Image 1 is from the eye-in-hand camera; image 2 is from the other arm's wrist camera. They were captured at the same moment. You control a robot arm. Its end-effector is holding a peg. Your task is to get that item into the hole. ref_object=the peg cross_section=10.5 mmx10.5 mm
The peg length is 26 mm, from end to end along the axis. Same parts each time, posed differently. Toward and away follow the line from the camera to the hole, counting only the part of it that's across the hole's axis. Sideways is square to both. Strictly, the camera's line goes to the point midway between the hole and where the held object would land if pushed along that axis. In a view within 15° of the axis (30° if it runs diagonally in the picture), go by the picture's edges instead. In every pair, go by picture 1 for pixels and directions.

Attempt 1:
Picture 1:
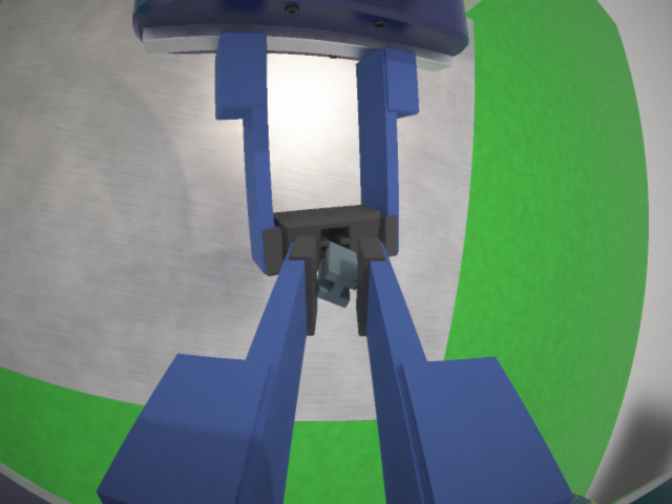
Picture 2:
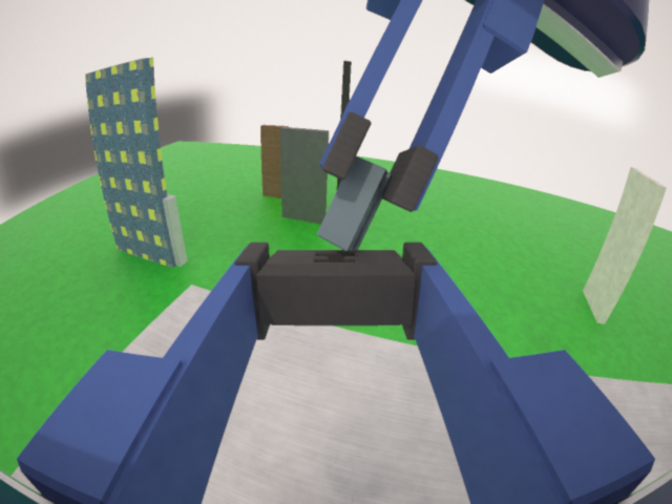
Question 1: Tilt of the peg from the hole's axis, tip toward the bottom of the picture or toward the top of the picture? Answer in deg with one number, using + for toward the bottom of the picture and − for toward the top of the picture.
-16

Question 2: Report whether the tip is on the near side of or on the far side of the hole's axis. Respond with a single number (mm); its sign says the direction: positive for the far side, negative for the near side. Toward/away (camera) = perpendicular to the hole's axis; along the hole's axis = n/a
+2.9

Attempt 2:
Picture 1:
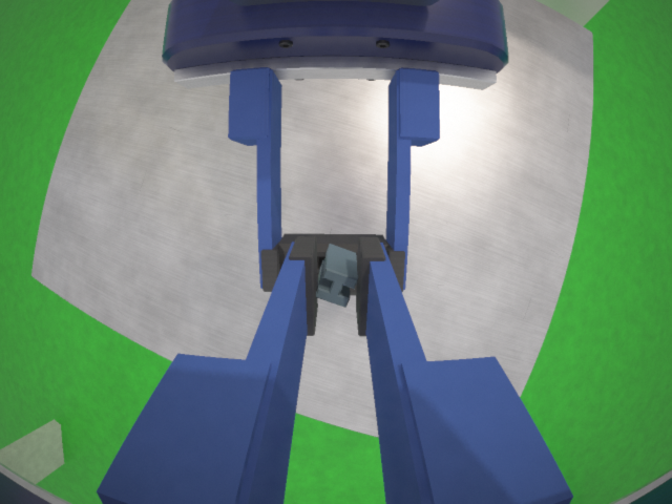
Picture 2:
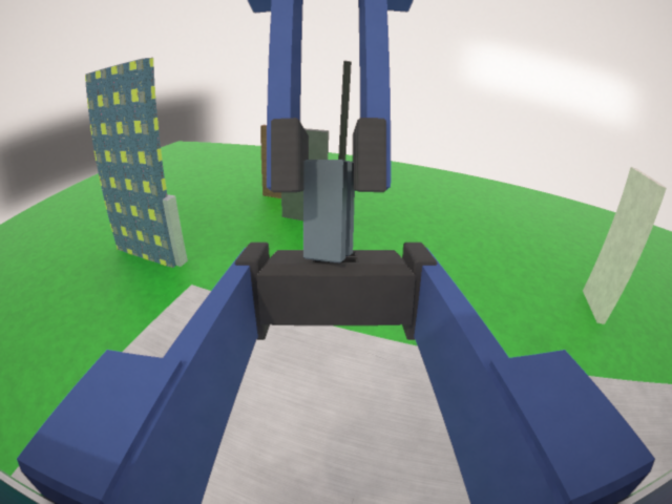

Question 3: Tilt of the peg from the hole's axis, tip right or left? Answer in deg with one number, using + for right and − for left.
+1

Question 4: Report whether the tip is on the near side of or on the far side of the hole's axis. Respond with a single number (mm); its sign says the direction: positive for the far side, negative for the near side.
-5.1

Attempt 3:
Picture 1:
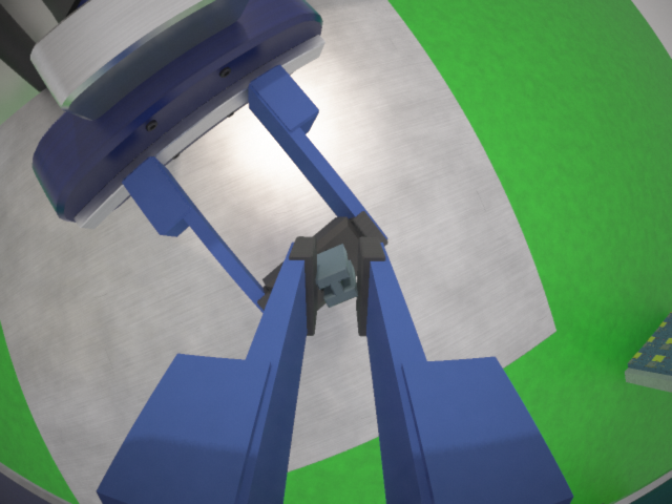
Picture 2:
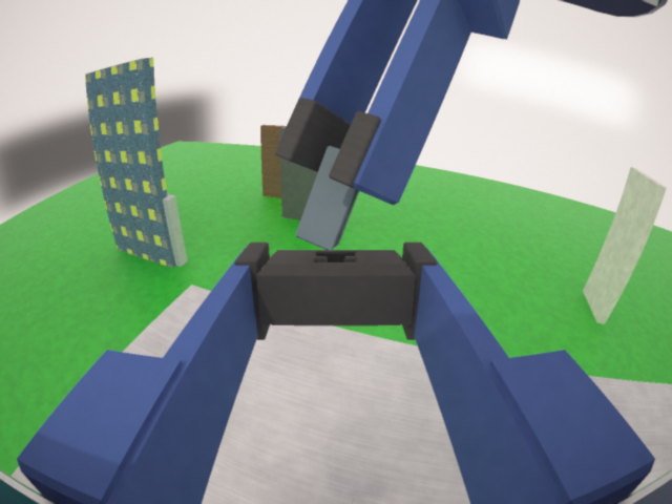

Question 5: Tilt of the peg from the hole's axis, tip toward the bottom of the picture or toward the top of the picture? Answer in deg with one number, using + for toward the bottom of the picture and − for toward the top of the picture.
-18

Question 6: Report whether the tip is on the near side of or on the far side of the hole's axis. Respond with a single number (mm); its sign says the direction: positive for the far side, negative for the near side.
+0.6

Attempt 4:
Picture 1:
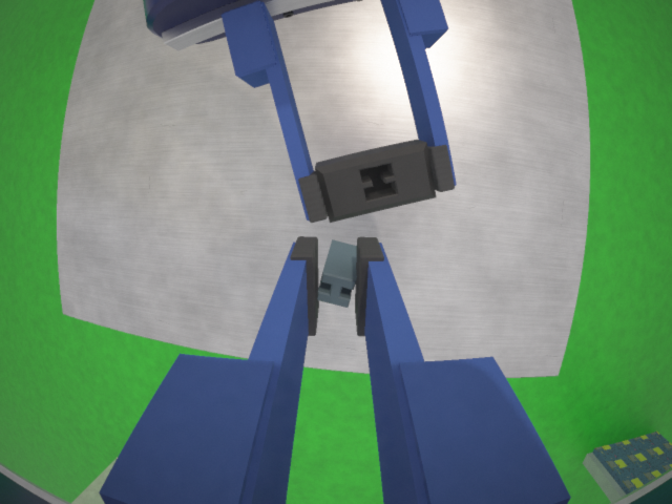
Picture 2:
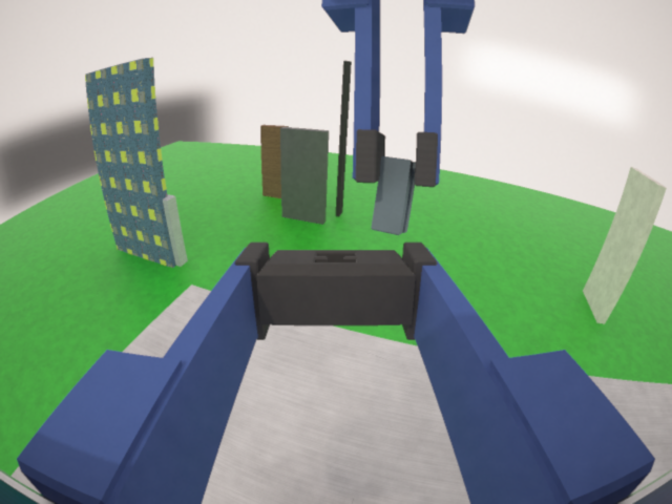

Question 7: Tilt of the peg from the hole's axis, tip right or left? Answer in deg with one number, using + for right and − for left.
+7

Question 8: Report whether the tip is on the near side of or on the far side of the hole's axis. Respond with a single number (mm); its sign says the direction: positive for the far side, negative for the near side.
+21.7

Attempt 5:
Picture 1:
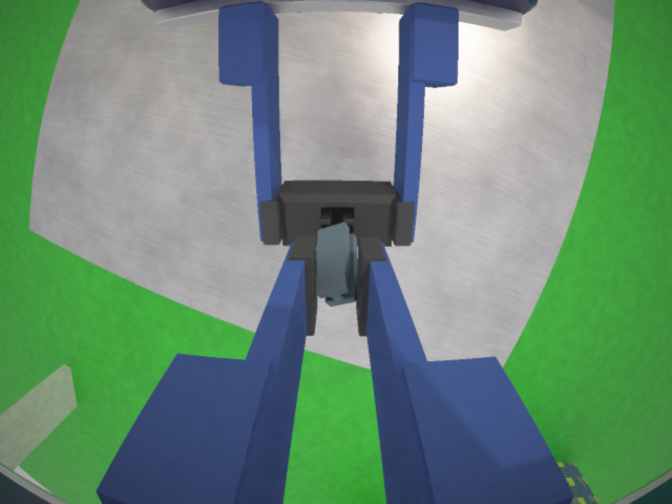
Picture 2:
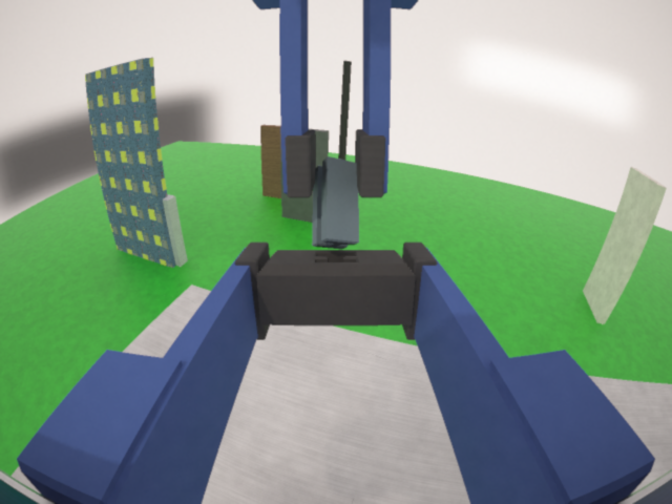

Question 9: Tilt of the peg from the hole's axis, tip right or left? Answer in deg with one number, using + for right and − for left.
0

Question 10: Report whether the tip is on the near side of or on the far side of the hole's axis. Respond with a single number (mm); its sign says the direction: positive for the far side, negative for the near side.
+2.9

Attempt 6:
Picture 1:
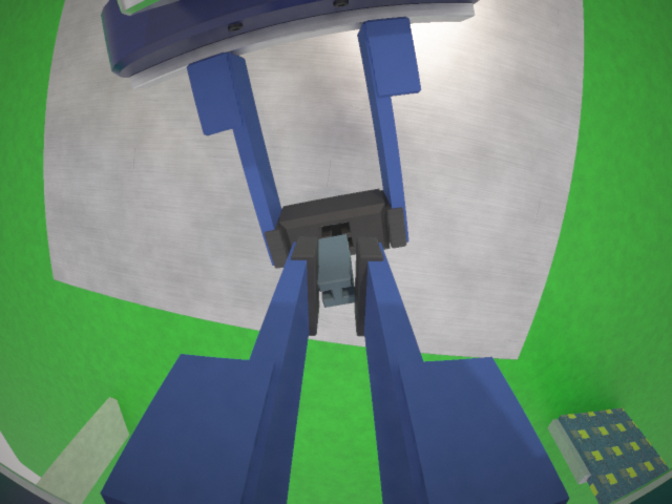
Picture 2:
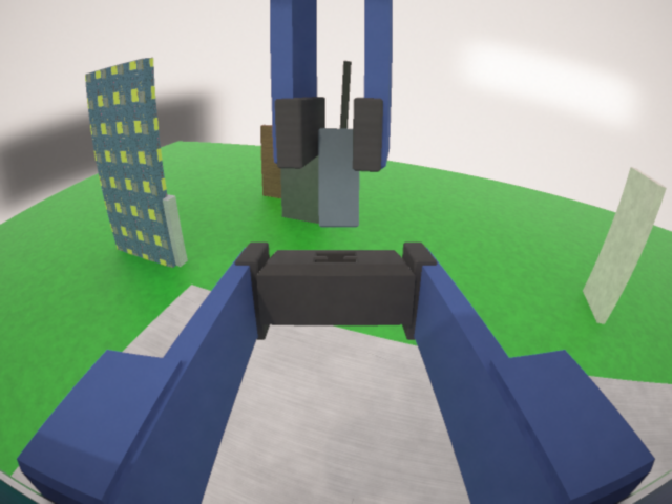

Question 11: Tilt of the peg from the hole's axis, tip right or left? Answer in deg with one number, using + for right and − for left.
0

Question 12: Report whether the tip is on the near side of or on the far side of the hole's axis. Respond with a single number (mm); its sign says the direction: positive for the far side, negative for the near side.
-1.6
